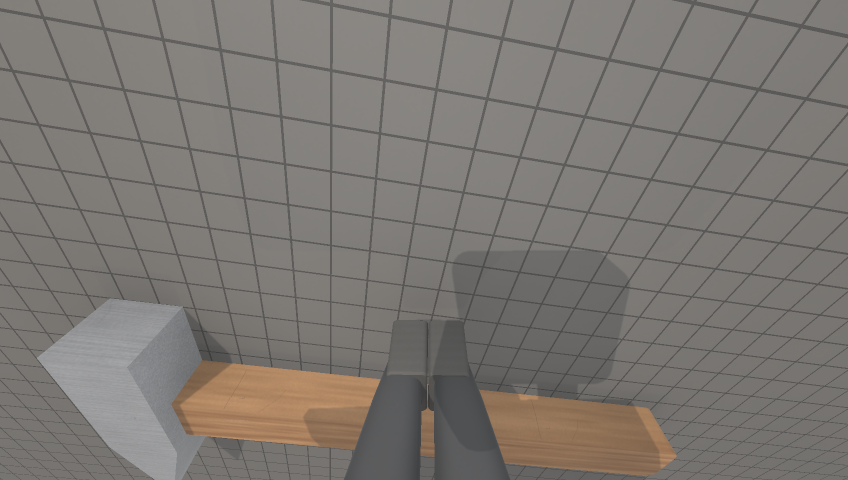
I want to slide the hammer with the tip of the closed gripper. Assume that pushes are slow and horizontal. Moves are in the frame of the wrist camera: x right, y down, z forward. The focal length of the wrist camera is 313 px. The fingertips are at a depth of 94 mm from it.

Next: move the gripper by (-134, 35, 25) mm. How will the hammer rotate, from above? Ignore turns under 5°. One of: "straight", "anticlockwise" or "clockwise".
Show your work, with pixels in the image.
The push goes from (428, 338) to (76, 409).
In the image, it goes mostly left.
The center of mass is at (191, 399). Projected to the push's height, it's at (188, 404).
The push's line passes above the center of mass.
Pushing left, above the center of mass, turns it counterclockwise.
Answer: anticlockwise
